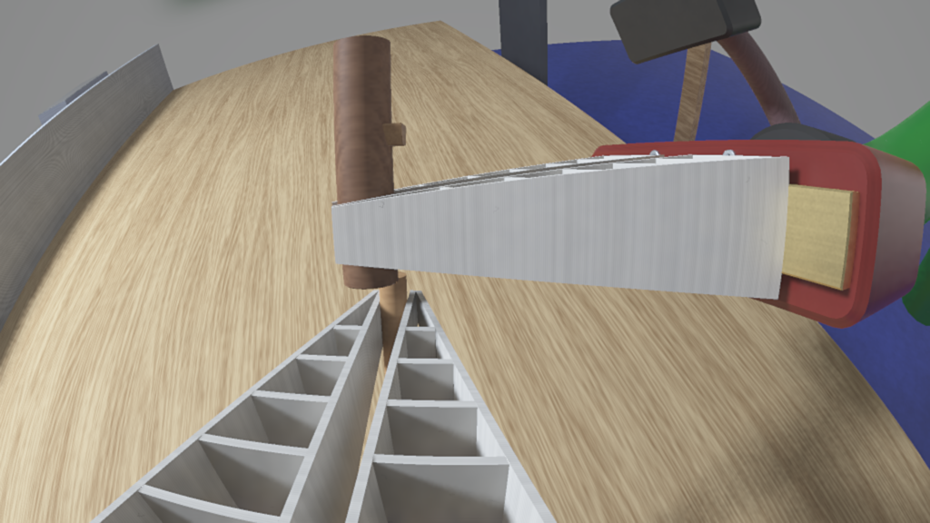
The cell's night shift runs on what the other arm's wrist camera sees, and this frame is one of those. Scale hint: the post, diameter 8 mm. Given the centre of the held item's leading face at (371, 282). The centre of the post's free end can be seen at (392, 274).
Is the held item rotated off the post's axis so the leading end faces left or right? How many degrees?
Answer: Right, 1 degree

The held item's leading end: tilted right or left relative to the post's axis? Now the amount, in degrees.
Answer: Right, 1 degree

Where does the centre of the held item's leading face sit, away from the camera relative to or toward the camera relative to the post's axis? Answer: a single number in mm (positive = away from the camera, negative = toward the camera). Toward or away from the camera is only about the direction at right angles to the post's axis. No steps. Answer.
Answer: -20
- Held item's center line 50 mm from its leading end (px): (362, 69)
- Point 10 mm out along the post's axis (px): (390, 240)
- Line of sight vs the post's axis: 75 degrees

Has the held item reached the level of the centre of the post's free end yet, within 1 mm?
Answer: No
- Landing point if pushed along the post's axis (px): (372, 297)
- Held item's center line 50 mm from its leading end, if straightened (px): (366, 67)
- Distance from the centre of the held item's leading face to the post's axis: 20 mm
